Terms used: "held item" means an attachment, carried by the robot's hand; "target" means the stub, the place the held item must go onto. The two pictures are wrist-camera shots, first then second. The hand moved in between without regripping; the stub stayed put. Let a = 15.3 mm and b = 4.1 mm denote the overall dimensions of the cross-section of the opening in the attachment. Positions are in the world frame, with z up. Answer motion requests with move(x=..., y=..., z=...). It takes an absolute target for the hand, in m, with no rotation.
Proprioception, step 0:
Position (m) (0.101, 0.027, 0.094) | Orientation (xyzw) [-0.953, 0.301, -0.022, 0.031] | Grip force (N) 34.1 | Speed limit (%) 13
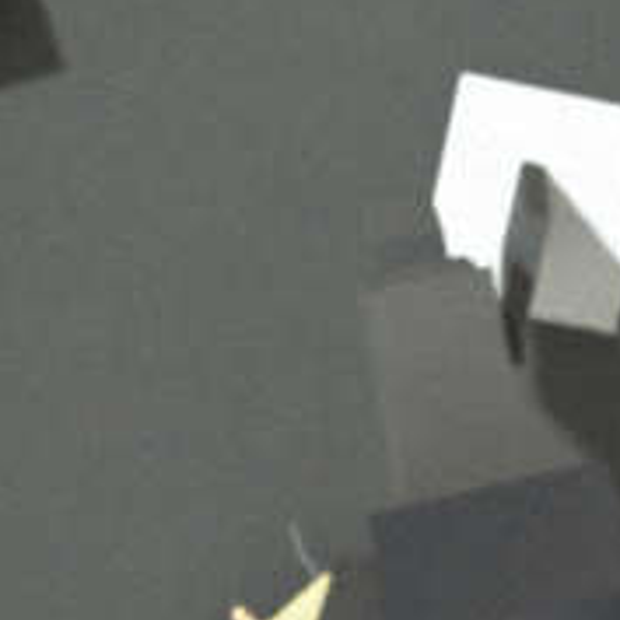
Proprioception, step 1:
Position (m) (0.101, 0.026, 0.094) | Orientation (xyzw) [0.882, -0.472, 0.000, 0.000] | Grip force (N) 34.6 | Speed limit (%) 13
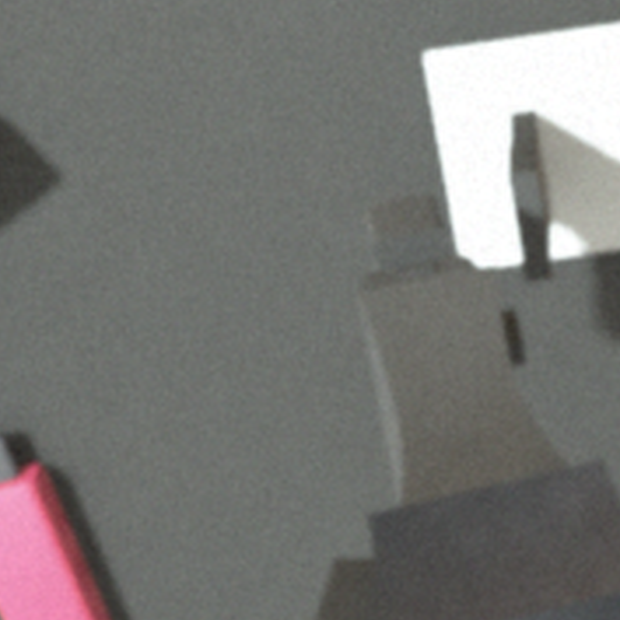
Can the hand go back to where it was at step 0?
move(x=0.101, y=0.027, z=0.094)
